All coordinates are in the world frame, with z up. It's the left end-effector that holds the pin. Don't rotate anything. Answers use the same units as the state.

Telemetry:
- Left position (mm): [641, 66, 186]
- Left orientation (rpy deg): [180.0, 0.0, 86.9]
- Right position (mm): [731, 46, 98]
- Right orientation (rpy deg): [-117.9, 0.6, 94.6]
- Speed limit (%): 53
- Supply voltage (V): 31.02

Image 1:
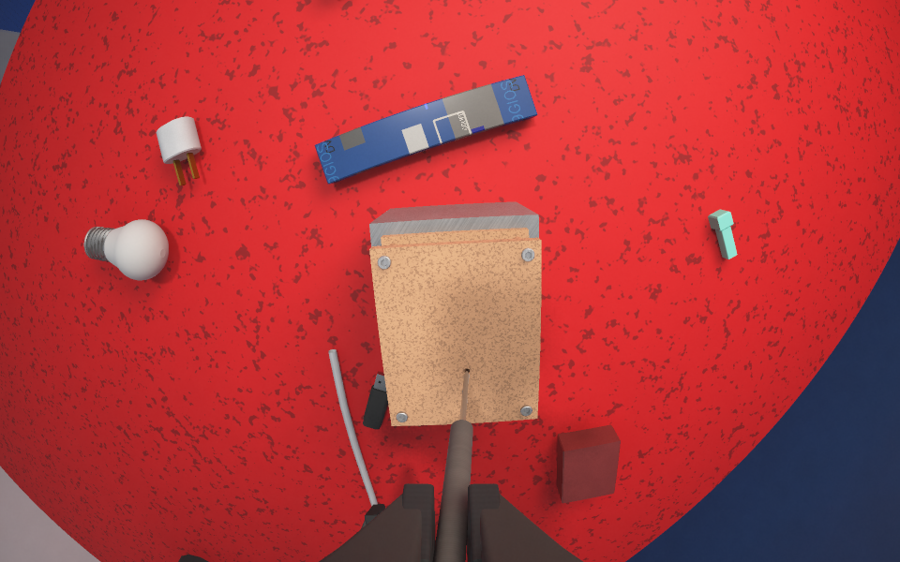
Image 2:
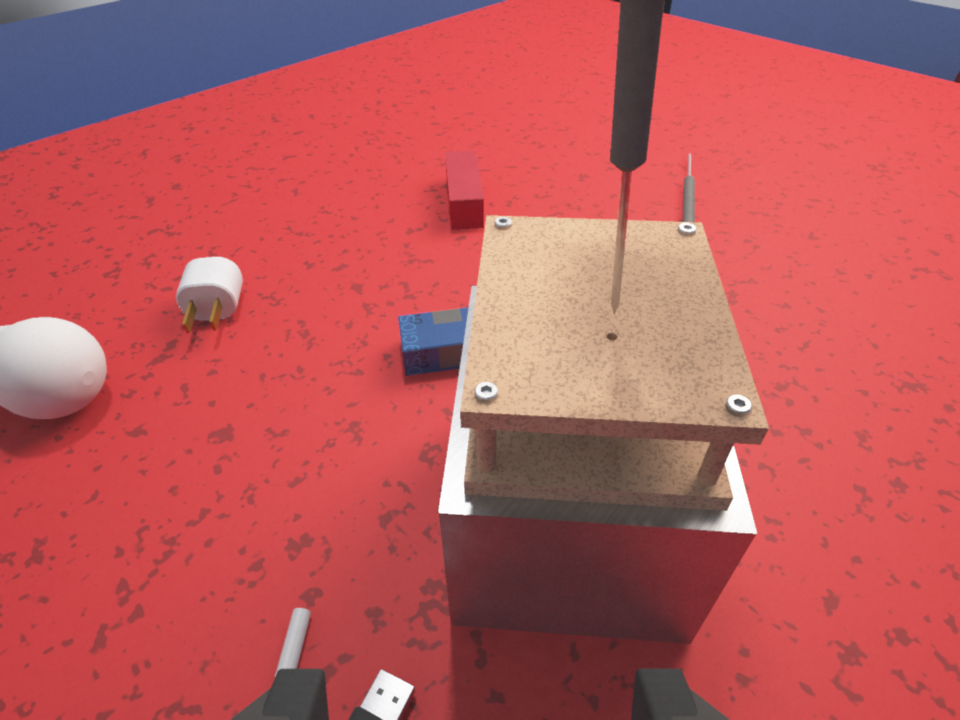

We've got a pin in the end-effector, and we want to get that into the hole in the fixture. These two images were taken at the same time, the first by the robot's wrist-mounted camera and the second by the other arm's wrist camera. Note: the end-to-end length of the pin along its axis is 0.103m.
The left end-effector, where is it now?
[641, 66, 186]
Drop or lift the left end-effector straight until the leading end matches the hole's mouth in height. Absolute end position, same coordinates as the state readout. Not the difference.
[641, 66, 181]
